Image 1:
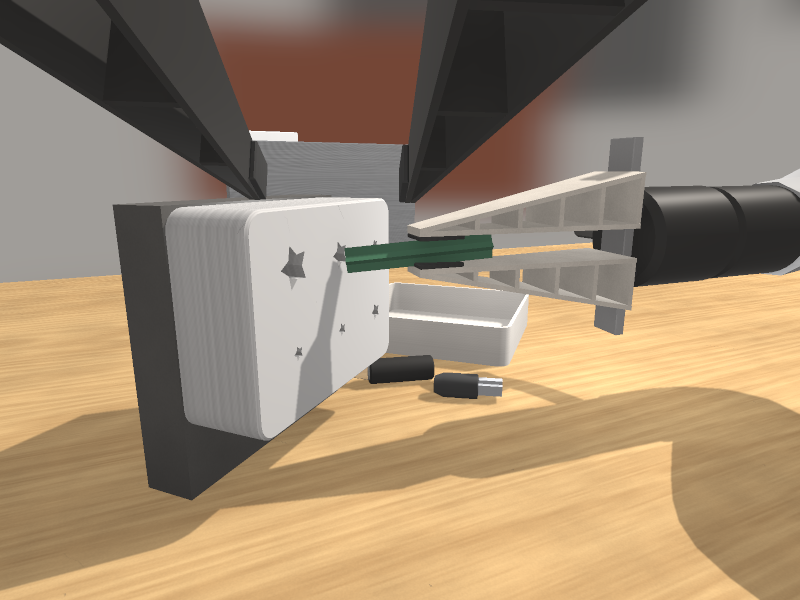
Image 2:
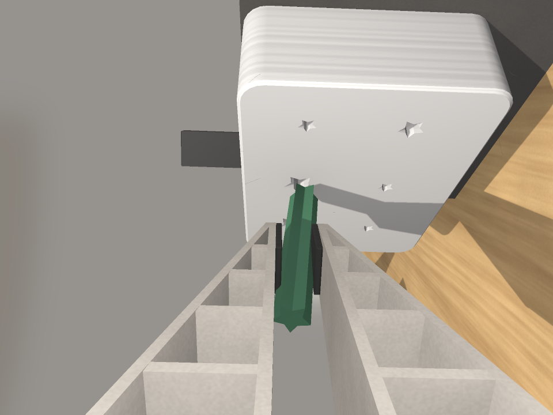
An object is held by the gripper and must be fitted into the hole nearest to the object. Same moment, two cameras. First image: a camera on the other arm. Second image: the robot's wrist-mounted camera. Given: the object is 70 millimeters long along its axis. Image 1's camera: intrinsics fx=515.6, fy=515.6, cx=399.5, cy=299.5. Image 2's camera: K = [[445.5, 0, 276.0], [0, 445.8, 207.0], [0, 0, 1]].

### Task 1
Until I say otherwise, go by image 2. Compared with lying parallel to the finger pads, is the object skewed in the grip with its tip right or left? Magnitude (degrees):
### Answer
right, 5°
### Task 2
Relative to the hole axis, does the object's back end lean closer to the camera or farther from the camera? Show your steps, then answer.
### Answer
If it were straight, the object would be seen about 58° from end-on
It's seen about 33° from end-on
Its back end leans 58 - 33 = 25° closer to the camera, so its tip points farther from the camera
=> closer
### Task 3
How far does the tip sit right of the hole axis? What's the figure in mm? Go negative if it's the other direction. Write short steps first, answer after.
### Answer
Tip at x=304, y=193, hole at x=299, y=184
Gap along the axis ≈ 3.8 mm
Pushed straight in, it lands at x=304, y=186
Its miss has a component of 4.8 px right
Scale that way ≈ 2.29 px/mm
Offset = 4.8 / 2.29 = 2.1 mm
=> 2.1
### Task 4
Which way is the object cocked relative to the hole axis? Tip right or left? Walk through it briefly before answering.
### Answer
Tip at x=304, y=193
50 mm back along its center line: x=296, y=273
If it were straight, that would be at x=305, y=306
The difference has a component of 9.1 px left
At about 2.78 px/mm, that's 9.1 / 2.78 = 3.3 mm
Its back end leans asin(3.3 / 50) = 4° that way, so its tip points right
=> right
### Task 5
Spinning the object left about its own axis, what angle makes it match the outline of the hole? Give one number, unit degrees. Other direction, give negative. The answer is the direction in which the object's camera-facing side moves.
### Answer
-1
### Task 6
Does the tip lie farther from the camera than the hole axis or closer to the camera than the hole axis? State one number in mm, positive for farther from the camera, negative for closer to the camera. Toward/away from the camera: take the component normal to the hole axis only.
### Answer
1.5
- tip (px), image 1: x=346, y=260
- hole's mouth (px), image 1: x=340, y=254
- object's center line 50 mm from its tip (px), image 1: x=449, y=249
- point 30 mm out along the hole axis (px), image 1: x=397, y=258
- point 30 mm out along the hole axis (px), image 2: x=299, y=247
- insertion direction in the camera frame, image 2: [0.02, -0.86, 0.50]
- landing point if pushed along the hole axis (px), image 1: x=339, y=259
